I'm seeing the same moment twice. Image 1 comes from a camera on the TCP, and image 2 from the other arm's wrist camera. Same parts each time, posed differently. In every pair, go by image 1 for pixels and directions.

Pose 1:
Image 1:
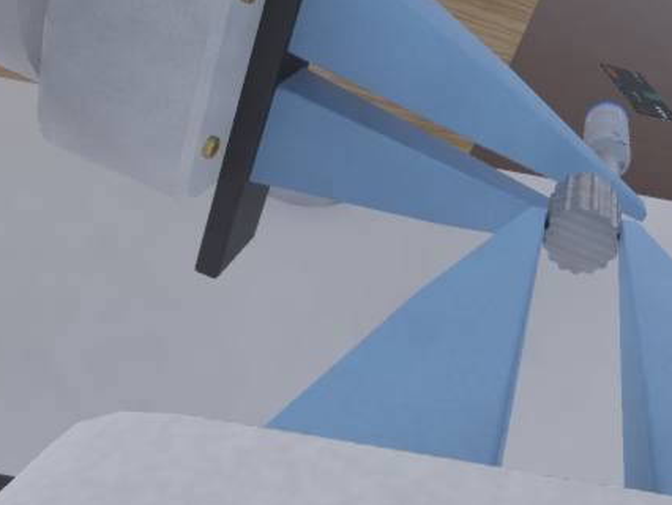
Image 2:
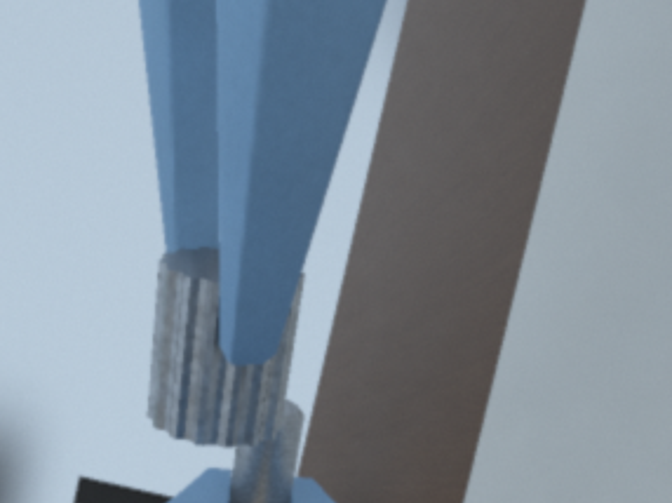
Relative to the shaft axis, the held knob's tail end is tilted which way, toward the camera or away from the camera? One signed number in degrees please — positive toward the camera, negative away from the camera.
0.0
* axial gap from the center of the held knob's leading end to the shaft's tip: 1.3 mm

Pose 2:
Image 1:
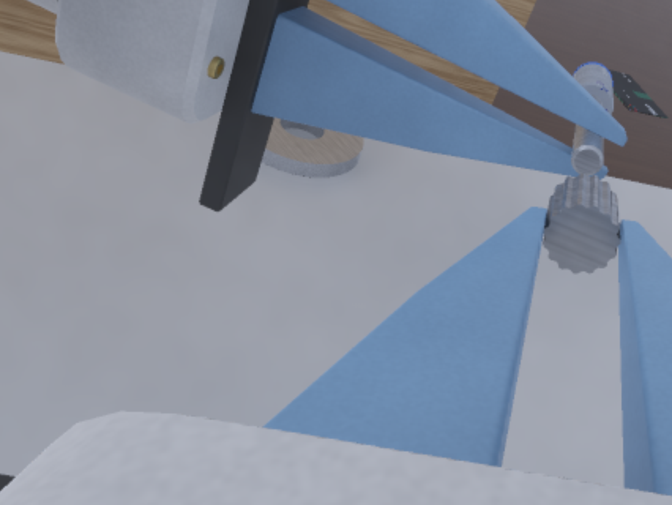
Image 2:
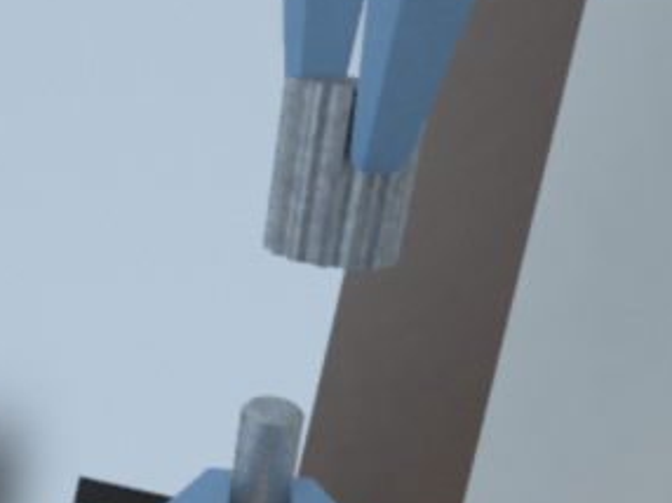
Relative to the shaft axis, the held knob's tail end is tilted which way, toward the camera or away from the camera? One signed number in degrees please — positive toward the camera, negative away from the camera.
0.0
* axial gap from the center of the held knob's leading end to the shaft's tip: 18.2 mm

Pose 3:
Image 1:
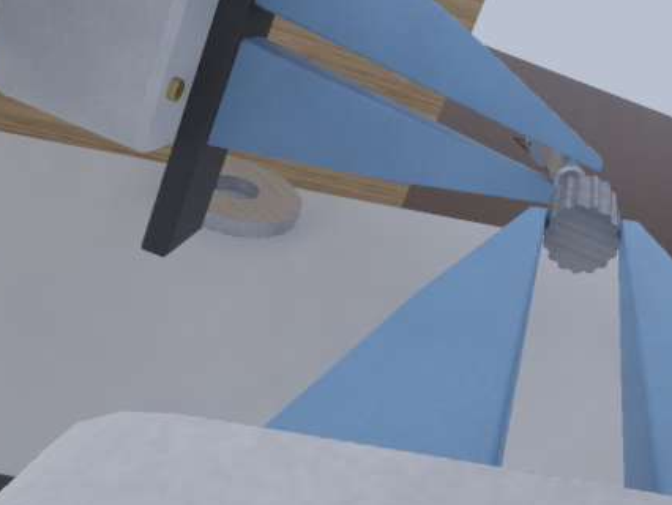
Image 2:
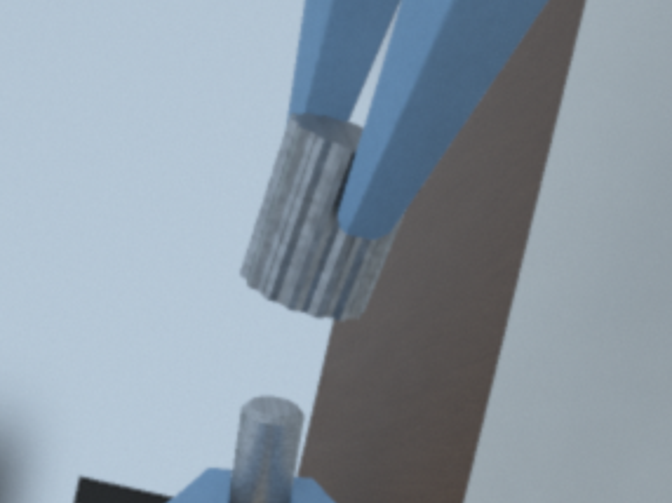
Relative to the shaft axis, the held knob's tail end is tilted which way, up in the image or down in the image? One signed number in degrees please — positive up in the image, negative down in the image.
-7.8
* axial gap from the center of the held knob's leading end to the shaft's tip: 13.5 mm

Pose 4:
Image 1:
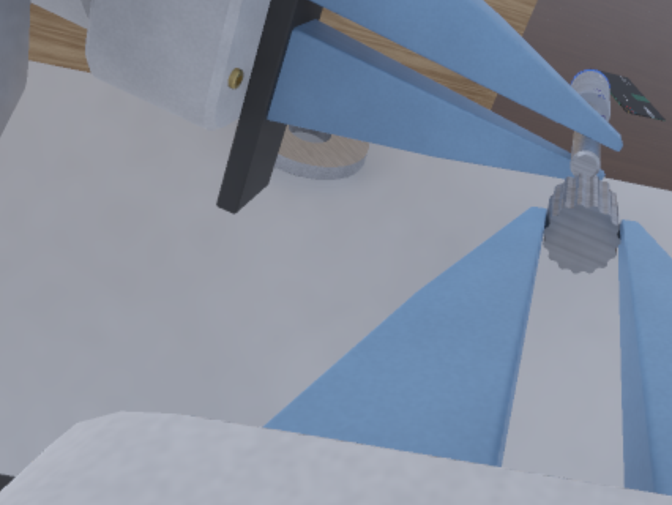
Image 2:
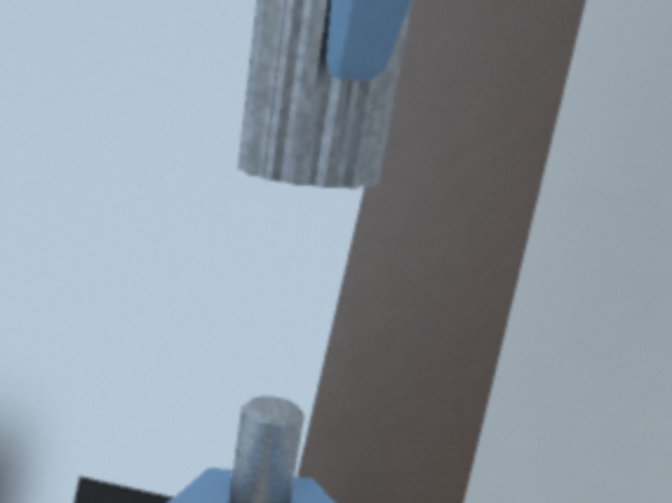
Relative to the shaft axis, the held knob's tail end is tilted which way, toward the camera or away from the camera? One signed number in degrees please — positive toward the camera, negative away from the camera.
0.0
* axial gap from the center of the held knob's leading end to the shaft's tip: 26.2 mm

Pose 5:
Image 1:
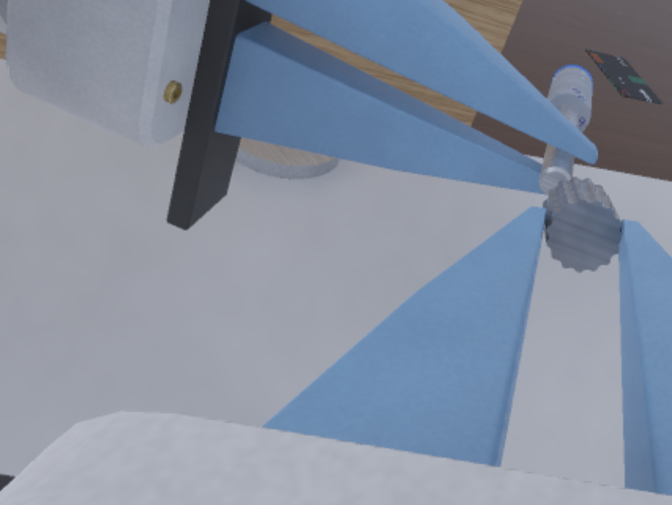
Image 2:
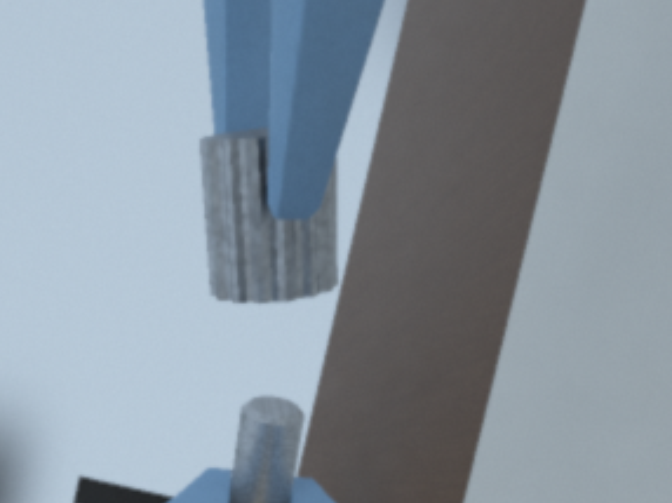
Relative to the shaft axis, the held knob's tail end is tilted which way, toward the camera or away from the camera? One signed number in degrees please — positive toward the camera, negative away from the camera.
8.7
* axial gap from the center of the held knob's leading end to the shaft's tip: 12.5 mm

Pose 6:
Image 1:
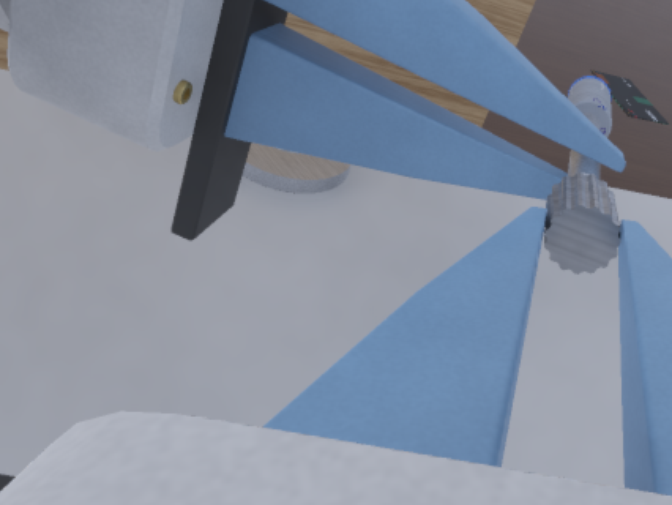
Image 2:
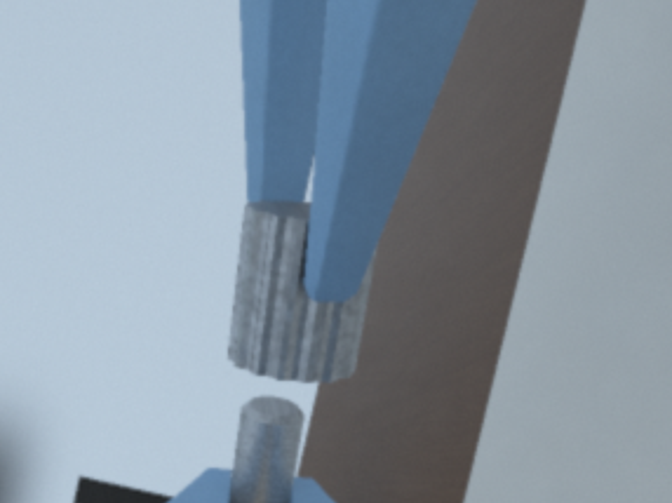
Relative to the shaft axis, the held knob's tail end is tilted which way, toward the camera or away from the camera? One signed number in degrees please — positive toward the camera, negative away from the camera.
-1.0
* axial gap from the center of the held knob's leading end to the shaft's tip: 5.4 mm
